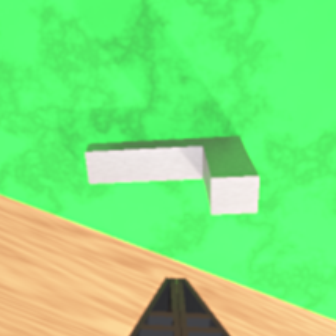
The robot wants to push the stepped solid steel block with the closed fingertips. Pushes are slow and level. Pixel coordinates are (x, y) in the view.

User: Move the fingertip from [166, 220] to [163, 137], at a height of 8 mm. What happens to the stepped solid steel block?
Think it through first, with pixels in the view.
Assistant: In the view, it goes mostly up.
The center of mass is at [190, 167]. Projected to the push's height, it's at [188, 158].
The push's line passes left of the center of mass.
Pushing up, left of the center of mass, turns it clockwise.
Answer: It slides, and turns clockwise by about 40° (seen from above).
